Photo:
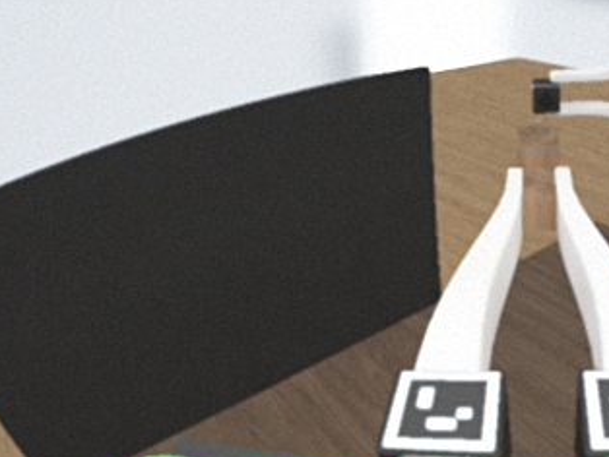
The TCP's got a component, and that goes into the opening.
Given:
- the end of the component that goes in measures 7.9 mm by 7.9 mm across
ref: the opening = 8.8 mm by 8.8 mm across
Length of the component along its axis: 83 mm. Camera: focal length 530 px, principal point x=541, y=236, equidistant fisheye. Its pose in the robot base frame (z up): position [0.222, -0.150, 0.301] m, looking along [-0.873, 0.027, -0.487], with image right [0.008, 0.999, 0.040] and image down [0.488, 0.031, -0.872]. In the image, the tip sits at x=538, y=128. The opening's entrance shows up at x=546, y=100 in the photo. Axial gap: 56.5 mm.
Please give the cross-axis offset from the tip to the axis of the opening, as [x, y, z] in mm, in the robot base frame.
[0.0, 4.5, -1.3]
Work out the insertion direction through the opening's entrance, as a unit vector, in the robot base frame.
[-1.00, 0.00, -0.01]
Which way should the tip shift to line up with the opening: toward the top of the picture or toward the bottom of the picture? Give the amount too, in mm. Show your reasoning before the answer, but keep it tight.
Tip at x=538, y=128, opening at x=546, y=100
Gap along the axis ≈ 56.5 mm
Pushed straight in, it lands at x=537, y=97
Its miss has a component of 2.6 px toward the top of the picture
Scale that way ≈ 1.83 px/mm
Offset = 2.6 / 1.83 = 1.4 mm
Answer: 1.4 mm down
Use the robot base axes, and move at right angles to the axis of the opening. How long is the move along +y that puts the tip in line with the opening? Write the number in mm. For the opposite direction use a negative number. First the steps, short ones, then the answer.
Move right ≈ 4.5 mm, along [0.00, 1.00, 0.04]
Move toward the bottom of the picture ≈ 1.4 mm, along [0.01, 0.04, -1.00]
y: 4.5 × 1.0 + 1.4 × 0.04 = 4.6 mm
Answer: +4.6
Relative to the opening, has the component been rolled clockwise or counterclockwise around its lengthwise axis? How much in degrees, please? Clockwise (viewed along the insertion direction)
Can't tell exactly from this view: probably between 18° clockwise and 14° counterclockwise. A closer look or another angle would help.
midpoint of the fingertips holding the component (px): x=539, y=185
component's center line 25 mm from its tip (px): x=538, y=147
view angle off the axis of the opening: 14°
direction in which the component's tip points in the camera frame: [-0.01, -0.47, 0.88]
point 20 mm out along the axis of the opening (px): x=547, y=110
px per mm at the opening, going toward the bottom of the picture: 1.8
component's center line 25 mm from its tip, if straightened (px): x=538, y=147
